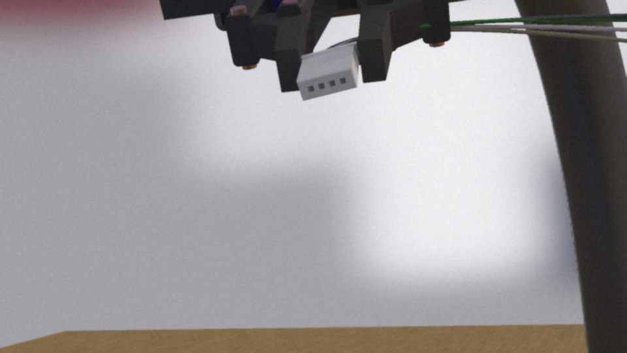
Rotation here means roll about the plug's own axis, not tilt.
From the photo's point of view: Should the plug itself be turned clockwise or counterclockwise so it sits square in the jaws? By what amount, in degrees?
Clockwise, 8 deg
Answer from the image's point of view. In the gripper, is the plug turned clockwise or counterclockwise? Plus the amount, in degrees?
Counterclockwise, 8 deg
